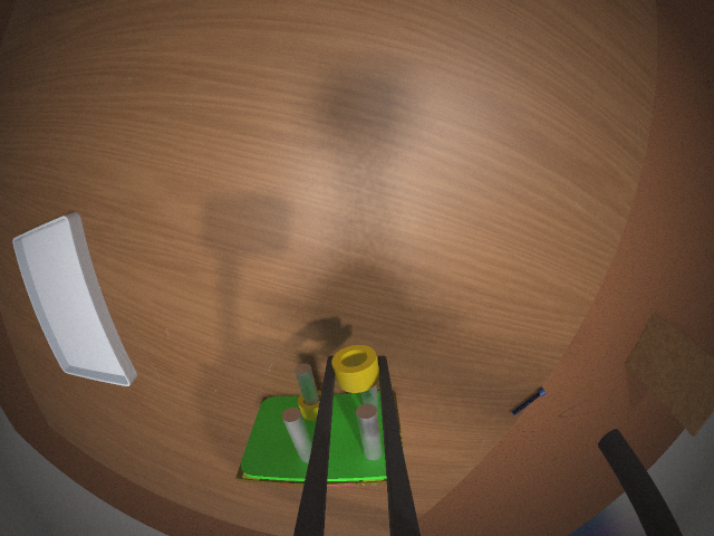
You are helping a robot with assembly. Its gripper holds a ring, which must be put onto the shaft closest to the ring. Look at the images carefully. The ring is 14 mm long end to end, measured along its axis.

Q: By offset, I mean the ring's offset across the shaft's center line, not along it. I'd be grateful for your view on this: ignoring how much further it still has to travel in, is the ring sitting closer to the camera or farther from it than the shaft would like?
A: closer
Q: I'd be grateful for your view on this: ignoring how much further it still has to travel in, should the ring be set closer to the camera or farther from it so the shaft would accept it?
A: farther
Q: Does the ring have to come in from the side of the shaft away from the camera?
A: No
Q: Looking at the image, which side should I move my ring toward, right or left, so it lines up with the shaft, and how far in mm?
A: Right, 1.2 mm
